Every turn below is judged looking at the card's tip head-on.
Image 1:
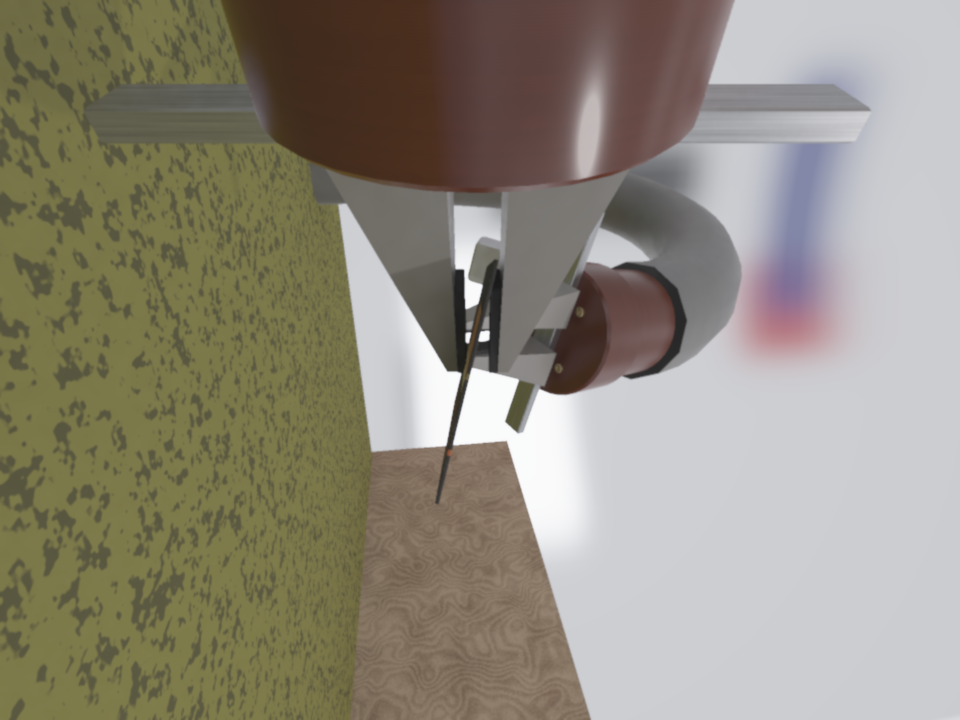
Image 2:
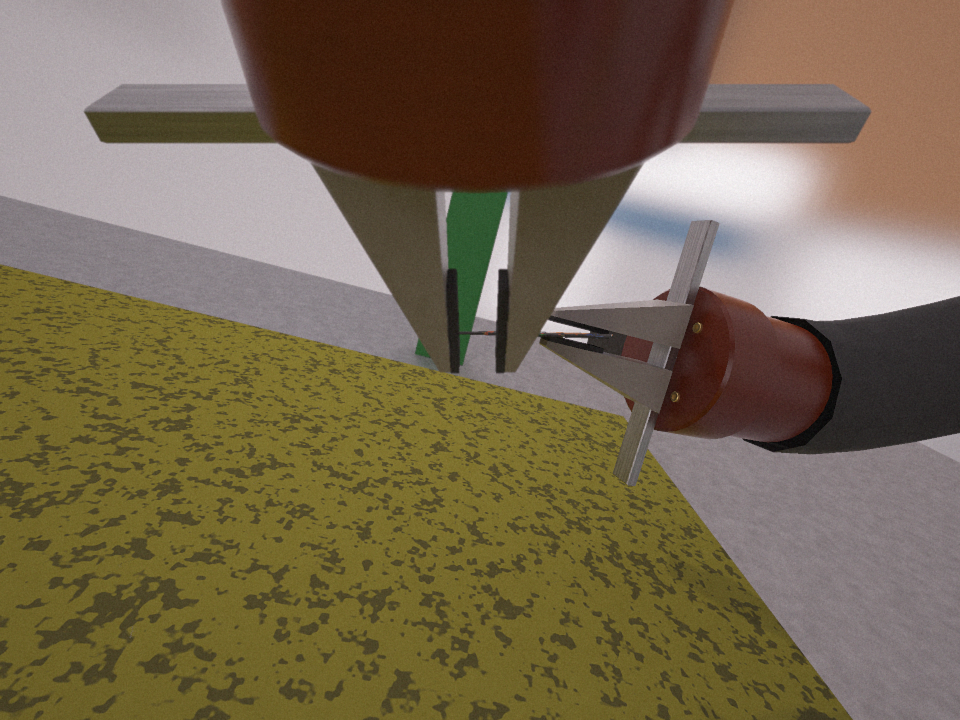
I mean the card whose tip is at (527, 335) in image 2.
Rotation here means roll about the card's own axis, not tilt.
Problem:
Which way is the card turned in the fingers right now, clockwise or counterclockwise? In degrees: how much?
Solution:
counterclockwise, 14 deg
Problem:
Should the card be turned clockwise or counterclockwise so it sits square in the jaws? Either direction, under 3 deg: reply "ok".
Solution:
clockwise
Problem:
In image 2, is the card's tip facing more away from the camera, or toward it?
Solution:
toward
